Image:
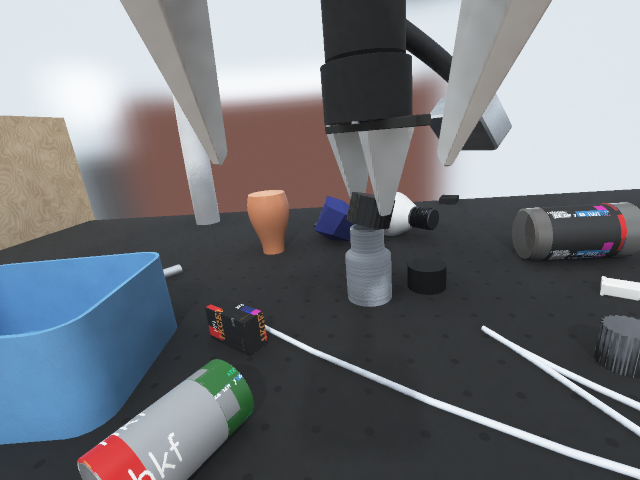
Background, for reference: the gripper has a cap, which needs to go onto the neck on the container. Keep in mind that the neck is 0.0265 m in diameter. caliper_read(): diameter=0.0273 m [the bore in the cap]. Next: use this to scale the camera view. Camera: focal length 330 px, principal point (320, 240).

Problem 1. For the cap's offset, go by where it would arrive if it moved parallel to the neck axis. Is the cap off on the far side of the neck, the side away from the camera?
No
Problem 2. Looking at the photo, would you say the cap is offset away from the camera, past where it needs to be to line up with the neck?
No
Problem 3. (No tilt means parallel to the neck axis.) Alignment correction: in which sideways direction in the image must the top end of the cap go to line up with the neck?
Left
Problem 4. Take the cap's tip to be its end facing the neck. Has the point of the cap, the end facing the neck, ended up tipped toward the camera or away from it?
Toward the camera
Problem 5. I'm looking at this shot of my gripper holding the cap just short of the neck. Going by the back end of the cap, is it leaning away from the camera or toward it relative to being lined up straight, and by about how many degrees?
Away from the camera, 6.4°
